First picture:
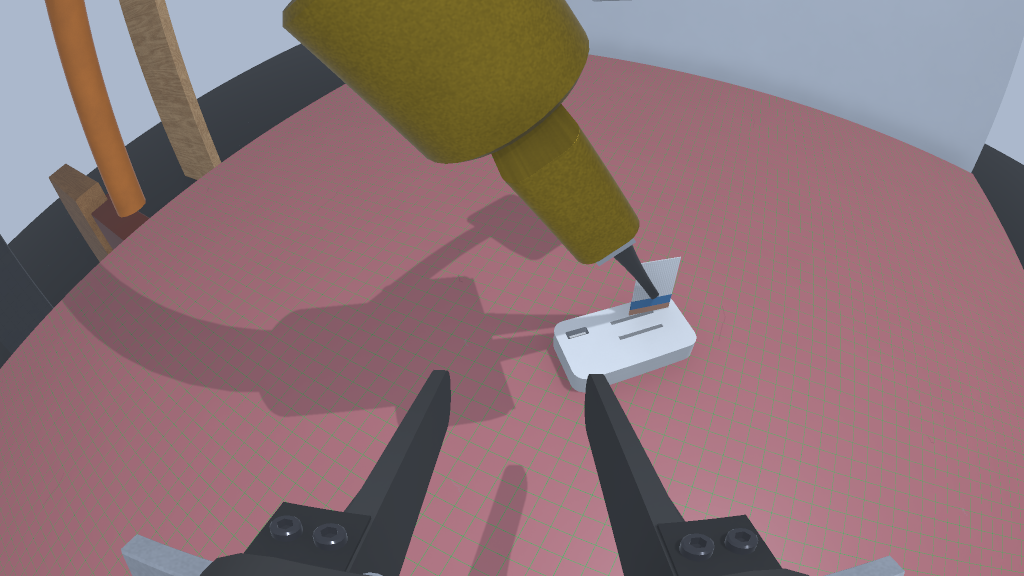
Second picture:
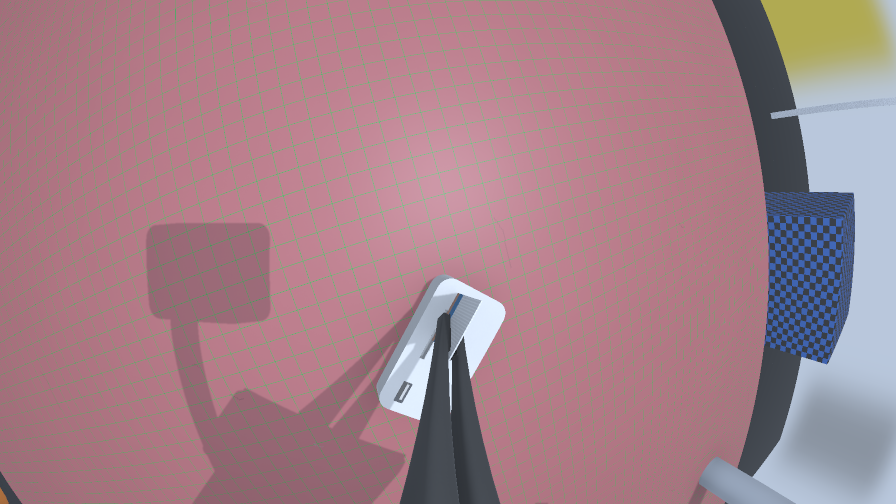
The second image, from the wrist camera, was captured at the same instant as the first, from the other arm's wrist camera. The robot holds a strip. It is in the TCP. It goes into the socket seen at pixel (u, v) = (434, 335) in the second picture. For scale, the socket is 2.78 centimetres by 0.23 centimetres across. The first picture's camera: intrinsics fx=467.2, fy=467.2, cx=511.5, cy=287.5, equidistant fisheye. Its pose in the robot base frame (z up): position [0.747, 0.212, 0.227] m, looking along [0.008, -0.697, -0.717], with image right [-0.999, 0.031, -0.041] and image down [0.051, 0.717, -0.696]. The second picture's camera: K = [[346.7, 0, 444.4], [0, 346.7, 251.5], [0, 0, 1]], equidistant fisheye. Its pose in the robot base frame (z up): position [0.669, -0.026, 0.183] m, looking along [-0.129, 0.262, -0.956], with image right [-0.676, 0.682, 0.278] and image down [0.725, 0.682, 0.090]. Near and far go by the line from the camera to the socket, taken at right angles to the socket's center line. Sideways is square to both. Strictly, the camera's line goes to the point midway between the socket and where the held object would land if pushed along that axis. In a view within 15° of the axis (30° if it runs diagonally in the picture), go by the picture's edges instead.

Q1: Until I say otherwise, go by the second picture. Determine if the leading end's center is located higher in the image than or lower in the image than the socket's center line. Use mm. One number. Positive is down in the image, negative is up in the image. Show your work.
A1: Leading end at [445, 316], socket at [434, 335]
Gap along the axis ≈ 1.1 mm
Pushed straight in, it lands at [445, 316]
Its miss has a component of 18.0 px up in the image
Scale that way ≈ 1.92 px/mm
Offset = 18.0 / 1.92 = 9.4 mm
So: -9.4
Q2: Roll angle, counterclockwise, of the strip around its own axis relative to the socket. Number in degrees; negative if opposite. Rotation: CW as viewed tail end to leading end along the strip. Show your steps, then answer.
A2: Across its leading end, its midline runs from [432, 339] to [458, 293]
Matched to the socket, that would run from [433, 340] to [457, 293]
So it's rolled about 2° clockwise
So: -2
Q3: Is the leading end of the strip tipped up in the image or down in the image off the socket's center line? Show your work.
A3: Leading end at [445, 316]
30 mm back along its center line: [461, 327]
If it were straight, that would be at [466, 336]
The difference has a component of 8.4 px up in the image
At about 2.3 px/mm, that's 8.4 / 2.3 = 3.7 mm
Its tail end leans asin(3.7 / 30) = 7° that way, so its leading end points down in the image
So: Down
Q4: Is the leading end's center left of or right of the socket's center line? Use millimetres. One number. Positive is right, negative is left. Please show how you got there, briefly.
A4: Leading end at [445, 316], socket at [434, 335]
Gap along the axis ≈ 1.1 mm
Pushed straight in, it lands at [445, 316]
Its miss has a component of 10.3 px right
Scale that way ≈ 1.96 px/mm
Offset = 10.3 / 1.96 = 5.3 mm
So: 5.3
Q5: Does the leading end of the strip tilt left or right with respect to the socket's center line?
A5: Right
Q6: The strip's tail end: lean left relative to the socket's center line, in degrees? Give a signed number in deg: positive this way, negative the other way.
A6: 3
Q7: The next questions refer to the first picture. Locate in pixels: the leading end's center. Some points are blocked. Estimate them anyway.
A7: [648, 310]
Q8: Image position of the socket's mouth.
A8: [632, 316]
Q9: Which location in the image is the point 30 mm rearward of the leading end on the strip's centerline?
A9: [658, 269]
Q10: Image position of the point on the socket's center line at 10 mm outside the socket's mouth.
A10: [635, 305]
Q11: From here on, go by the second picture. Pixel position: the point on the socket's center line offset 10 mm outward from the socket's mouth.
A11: [440, 341]
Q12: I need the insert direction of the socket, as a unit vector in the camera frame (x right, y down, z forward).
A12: [-0.28, -0.09, 0.96]
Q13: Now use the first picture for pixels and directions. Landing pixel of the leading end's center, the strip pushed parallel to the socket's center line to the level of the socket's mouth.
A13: [648, 312]
